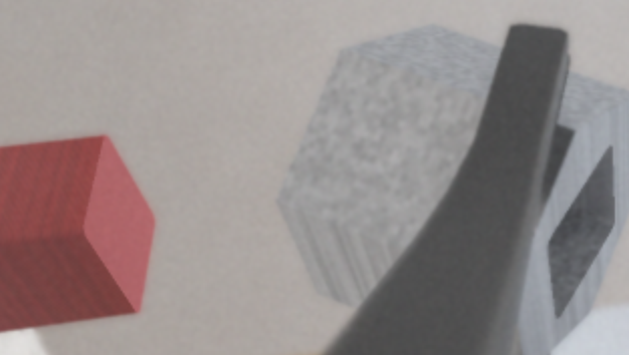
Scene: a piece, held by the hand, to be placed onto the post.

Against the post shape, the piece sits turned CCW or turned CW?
CCW
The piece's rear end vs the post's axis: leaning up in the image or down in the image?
down
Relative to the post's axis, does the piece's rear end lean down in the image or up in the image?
down
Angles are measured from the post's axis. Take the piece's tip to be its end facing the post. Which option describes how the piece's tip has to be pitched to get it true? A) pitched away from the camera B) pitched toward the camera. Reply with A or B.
B
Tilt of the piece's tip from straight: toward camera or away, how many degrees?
Away, 23.5°
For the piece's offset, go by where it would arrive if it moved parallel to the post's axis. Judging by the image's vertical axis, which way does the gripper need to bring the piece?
Down
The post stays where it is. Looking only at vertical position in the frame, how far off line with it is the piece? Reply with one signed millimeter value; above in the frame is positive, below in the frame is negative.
+4 mm
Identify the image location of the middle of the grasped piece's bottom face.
(373, 155)
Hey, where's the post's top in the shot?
(122, 224)
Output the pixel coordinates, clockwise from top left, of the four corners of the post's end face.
(105, 129), (156, 218), (139, 317), (82, 231)
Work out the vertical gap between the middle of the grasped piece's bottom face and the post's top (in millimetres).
23 mm
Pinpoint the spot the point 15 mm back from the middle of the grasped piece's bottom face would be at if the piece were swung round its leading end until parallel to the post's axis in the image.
(528, 137)
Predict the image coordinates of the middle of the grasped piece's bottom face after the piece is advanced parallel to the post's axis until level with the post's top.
(115, 186)
